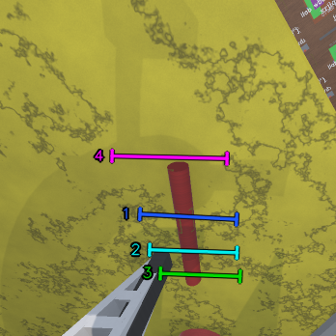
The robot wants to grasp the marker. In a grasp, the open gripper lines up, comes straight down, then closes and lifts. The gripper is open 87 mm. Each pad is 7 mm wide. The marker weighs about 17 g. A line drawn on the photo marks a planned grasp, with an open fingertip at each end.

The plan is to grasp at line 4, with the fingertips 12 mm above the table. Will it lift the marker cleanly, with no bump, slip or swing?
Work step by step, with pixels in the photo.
Open fingertips: (112, 156) and (227, 158)
Way in: clear.
Between the pads: nothing. They close 6 mm to the side of it.
Answer: No
